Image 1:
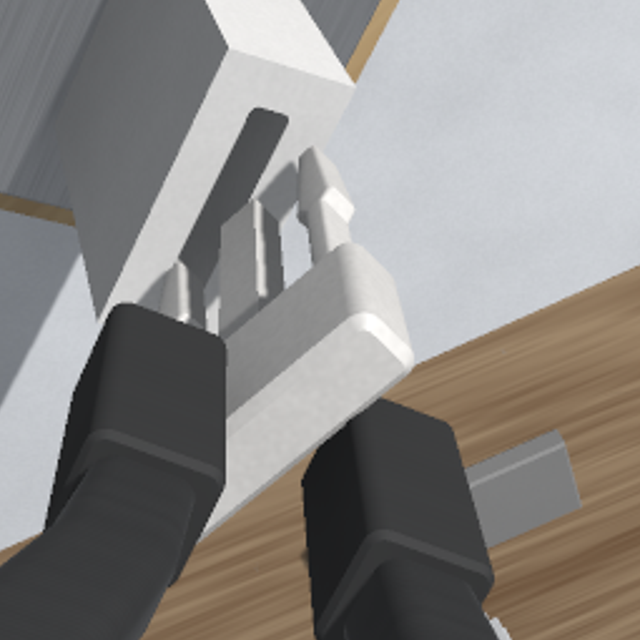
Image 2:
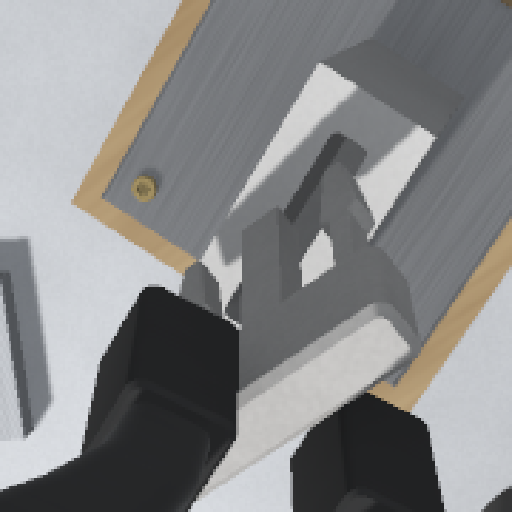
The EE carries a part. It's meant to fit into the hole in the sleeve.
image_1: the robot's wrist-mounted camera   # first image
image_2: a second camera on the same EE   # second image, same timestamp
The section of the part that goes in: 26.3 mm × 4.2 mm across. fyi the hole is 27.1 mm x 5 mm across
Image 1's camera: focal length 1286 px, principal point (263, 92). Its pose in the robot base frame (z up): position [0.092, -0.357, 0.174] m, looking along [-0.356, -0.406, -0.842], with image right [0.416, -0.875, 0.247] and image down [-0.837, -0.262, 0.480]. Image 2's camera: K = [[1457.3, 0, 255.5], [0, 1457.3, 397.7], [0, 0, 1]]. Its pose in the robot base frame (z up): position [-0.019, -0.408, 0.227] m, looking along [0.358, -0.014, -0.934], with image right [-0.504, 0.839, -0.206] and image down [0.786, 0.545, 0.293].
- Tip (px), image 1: (249, 222)
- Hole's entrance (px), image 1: (223, 208)
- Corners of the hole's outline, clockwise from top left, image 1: (253, 105), (292, 116), (196, 303), (158, 295)
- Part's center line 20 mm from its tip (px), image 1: (252, 306)
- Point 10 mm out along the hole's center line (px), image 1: (244, 259)
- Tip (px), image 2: (270, 229)
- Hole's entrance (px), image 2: (293, 234)
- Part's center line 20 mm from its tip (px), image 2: (271, 301)
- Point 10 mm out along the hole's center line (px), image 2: (278, 250)
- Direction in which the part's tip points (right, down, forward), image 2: [0.00, -0.49, 0.87]
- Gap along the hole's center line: 2 mm
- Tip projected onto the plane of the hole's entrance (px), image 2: (274, 225)
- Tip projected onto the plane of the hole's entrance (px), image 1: (244, 210)

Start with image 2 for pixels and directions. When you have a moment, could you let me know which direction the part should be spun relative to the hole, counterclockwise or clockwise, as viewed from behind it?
Counterclockwise

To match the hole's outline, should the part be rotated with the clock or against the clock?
against

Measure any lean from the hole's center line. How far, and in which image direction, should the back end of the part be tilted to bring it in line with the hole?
12° to the left

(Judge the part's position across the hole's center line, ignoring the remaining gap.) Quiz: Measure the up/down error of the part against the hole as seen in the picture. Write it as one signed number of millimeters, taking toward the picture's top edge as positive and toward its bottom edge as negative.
+1 mm

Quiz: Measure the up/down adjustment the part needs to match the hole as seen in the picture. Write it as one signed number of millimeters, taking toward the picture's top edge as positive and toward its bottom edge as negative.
-1 mm

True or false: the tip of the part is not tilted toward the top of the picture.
False

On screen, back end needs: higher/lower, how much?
Higher, 12°

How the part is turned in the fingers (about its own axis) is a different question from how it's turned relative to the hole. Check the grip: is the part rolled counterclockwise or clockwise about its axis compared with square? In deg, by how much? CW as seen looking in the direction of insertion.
23 degrees clockwise

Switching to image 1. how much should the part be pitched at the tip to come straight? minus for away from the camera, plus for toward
+14°

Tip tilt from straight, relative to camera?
14° away from the camera.
